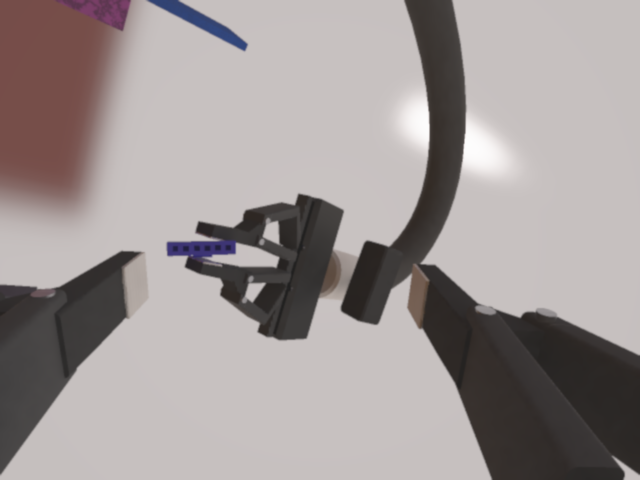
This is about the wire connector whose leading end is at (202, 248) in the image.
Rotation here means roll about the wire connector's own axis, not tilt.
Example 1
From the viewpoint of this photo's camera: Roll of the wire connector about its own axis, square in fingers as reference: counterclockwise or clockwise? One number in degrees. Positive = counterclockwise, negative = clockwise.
17

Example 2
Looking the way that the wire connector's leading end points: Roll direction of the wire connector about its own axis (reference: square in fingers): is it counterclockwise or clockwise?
Clockwise

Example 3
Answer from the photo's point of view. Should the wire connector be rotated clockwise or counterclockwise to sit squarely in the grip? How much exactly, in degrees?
Clockwise, 17 degrees
